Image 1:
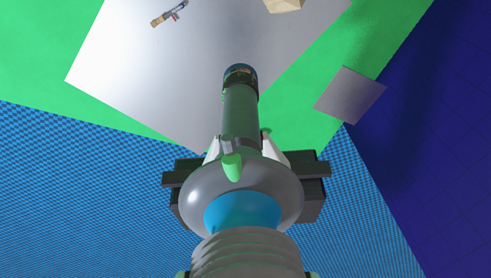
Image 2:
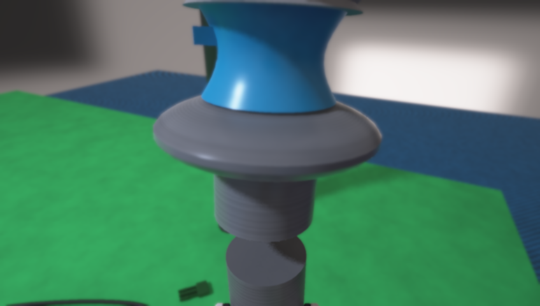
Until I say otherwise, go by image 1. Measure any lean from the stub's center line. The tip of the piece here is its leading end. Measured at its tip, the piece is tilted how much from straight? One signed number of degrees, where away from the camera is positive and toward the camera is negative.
+5°
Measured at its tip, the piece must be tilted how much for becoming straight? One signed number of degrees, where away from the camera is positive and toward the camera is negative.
-5°
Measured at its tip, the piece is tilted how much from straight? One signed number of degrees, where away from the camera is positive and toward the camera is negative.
+5°
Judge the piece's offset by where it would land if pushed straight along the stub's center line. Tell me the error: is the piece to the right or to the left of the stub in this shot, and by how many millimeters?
To the left, 0.6 millimeters
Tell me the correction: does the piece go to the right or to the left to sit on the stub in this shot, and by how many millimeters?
To the right, 0.6 millimeters
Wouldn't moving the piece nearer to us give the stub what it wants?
No
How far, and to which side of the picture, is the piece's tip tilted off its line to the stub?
3° to the left
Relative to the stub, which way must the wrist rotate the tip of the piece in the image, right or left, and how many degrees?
Right, 3 degrees
